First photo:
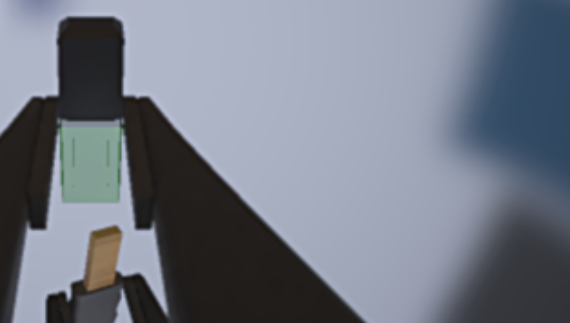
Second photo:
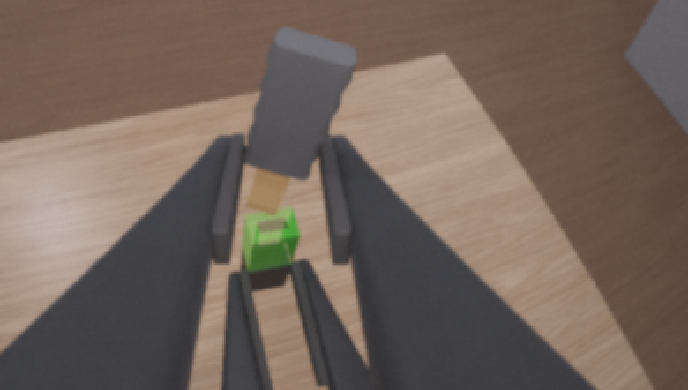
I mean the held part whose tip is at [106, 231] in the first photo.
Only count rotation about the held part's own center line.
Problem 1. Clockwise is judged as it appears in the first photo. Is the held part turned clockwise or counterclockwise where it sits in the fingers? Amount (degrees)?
Counterclockwise, 12°
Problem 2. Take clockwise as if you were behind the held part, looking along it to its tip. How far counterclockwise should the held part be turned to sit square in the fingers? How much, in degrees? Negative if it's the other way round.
12
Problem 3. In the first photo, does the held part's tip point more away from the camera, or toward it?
Toward
